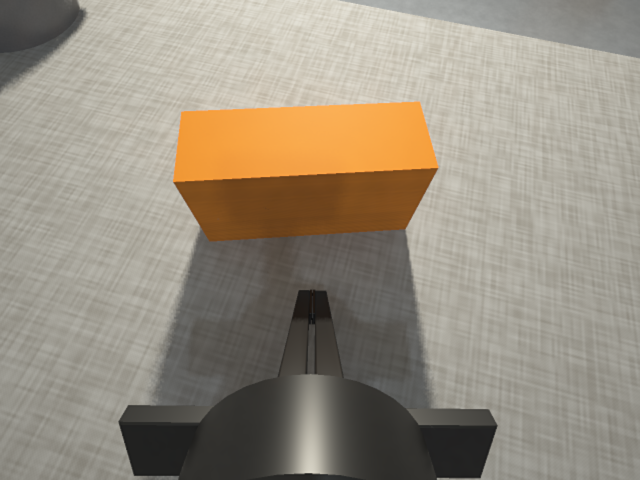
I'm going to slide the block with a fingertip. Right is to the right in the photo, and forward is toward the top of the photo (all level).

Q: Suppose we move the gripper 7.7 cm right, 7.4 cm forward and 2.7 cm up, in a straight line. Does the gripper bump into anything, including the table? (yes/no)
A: yes

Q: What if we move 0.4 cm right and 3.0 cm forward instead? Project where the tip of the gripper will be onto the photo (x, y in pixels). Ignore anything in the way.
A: (320, 237)
